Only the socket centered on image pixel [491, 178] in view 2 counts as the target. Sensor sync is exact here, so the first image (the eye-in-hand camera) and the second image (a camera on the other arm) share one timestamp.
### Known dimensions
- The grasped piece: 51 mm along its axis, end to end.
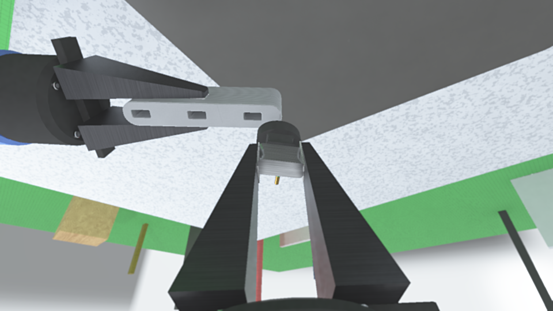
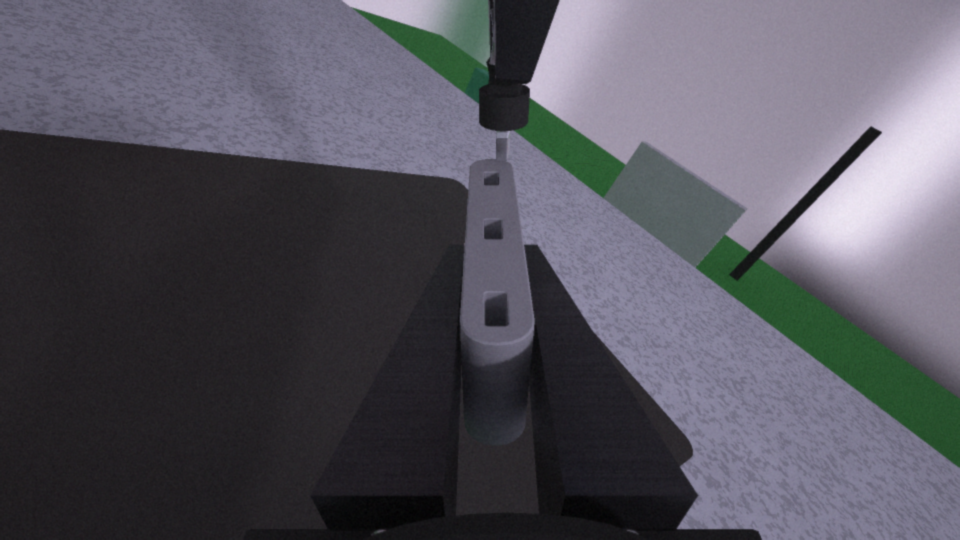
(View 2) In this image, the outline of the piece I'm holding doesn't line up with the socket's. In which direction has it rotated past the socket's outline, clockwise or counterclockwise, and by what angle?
Clockwise, 7°.
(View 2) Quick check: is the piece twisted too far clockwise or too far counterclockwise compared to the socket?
clockwise
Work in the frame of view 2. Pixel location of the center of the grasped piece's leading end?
[502, 156]
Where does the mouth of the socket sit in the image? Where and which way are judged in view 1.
[252, 116]
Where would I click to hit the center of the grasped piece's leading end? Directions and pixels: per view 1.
[278, 124]
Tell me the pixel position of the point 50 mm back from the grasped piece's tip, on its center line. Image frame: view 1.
[280, 167]
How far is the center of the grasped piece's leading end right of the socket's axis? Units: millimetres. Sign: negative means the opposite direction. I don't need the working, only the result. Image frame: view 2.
4
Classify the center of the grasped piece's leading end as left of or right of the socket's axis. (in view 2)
Right
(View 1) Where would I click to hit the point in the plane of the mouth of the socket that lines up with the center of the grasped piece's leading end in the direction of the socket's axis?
[278, 123]
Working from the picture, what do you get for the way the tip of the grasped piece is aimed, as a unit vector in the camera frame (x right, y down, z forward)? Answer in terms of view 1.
[-0.03, -0.52, 0.85]
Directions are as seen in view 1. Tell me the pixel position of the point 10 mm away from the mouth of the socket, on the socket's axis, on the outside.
[251, 122]
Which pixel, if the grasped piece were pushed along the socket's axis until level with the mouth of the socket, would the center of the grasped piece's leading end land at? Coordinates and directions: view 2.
[502, 160]
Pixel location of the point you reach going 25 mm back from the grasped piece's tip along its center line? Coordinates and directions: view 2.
[504, 89]
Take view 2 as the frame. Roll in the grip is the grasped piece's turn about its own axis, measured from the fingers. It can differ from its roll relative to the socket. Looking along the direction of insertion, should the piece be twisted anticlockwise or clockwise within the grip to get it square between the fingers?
anticlockwise
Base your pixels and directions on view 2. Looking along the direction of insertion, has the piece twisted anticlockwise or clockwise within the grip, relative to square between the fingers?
clockwise
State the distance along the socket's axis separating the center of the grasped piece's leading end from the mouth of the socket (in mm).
2 mm
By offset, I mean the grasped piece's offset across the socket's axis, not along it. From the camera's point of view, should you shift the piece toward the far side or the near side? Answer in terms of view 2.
The near side
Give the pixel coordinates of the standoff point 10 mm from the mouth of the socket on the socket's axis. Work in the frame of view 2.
[491, 151]
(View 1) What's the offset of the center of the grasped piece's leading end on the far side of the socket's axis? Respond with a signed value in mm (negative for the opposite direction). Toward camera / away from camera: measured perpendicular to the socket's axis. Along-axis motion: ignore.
3
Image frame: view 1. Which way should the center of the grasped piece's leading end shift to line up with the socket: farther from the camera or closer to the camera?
Closer
